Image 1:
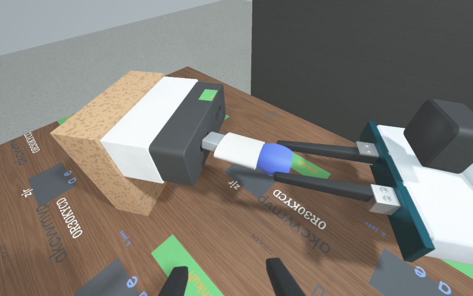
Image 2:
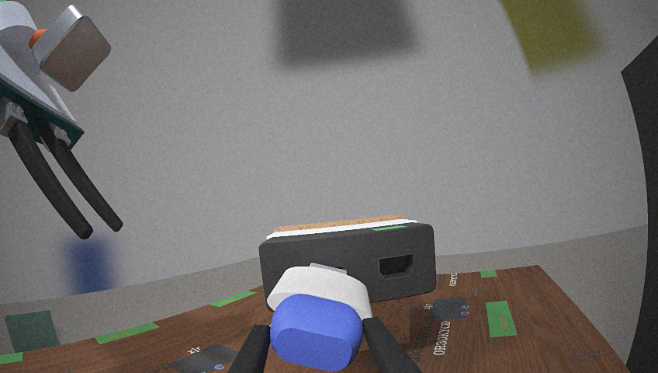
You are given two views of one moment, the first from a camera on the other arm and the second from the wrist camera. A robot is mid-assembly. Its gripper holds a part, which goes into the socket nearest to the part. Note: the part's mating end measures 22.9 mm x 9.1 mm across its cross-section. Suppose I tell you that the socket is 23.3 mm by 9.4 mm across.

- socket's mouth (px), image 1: (204,142)
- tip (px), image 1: (206,139)
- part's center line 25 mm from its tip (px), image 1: (230,146)
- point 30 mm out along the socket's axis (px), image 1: (234,146)
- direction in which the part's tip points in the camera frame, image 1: [-0.94, -0.27, 0.18]
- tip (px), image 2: (327,272)
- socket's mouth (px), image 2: (324,276)
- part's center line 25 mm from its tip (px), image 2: (324,287)
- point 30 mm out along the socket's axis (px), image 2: (326,289)
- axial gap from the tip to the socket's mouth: 1.5 mm
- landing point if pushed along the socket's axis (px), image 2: (327,272)
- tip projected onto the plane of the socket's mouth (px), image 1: (205,139)
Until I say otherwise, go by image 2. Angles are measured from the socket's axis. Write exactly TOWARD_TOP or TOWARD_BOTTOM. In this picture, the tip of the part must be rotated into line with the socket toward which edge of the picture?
TOWARD_BOTTOM
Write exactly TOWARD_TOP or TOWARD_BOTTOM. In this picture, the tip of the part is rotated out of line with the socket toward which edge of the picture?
TOWARD_TOP
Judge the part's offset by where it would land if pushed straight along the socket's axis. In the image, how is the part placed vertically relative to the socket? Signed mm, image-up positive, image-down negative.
+2.6 mm
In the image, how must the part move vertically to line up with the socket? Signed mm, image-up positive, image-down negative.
-2.6 mm
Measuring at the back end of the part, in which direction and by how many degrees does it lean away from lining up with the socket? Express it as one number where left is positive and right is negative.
+5°
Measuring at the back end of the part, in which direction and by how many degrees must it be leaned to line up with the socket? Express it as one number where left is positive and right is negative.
-5°
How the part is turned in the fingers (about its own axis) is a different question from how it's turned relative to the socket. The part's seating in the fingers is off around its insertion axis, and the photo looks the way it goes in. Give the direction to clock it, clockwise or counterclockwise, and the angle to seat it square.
counterclockwise, 16°
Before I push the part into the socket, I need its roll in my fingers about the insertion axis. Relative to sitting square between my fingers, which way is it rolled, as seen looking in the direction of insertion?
Clockwise
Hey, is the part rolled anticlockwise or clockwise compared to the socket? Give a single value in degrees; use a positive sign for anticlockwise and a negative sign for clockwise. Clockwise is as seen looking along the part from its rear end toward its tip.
-18
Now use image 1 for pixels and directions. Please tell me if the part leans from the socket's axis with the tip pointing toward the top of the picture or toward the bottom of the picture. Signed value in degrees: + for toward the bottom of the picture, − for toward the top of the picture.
-8
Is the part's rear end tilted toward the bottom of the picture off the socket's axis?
yes
